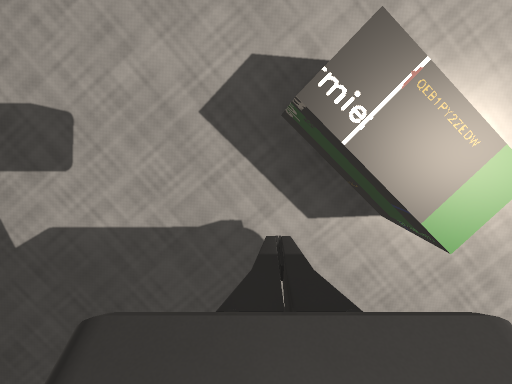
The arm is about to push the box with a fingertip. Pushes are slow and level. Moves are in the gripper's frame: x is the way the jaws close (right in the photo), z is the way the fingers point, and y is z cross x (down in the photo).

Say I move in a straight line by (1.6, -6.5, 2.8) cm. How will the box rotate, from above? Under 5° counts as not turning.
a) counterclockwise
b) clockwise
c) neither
b

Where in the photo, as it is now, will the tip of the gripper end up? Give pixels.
(317, 84)

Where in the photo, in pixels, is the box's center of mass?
(381, 139)

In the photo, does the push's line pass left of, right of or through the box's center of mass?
Left of it

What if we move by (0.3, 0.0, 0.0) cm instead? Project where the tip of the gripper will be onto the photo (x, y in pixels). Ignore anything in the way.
(283, 242)

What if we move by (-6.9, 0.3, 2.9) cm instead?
(148, 211)
